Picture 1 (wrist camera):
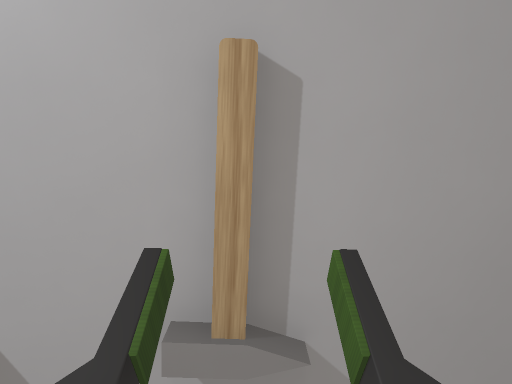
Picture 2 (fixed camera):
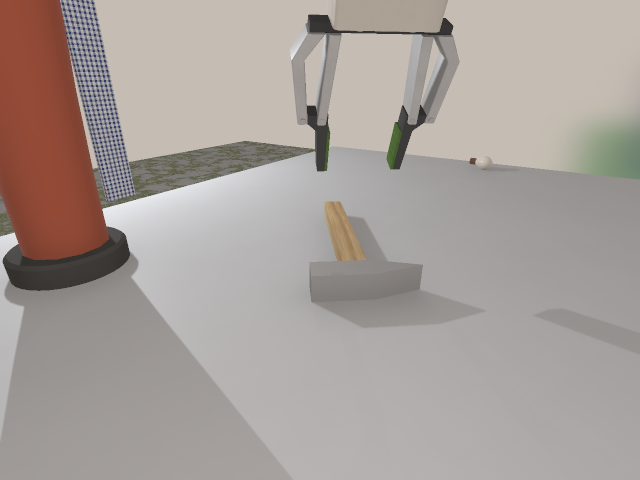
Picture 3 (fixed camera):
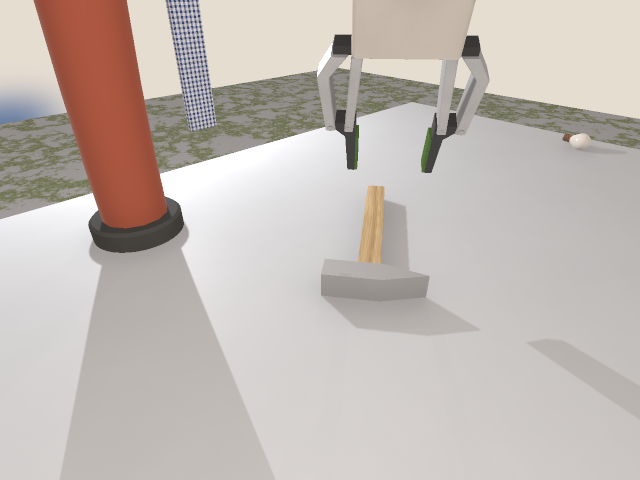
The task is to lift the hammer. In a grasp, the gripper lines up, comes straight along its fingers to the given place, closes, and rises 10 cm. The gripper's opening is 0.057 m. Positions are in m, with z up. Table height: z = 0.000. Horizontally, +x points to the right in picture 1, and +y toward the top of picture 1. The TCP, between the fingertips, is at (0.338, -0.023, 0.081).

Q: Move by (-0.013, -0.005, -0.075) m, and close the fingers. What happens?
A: It's held firmly, and lifts cleanly.
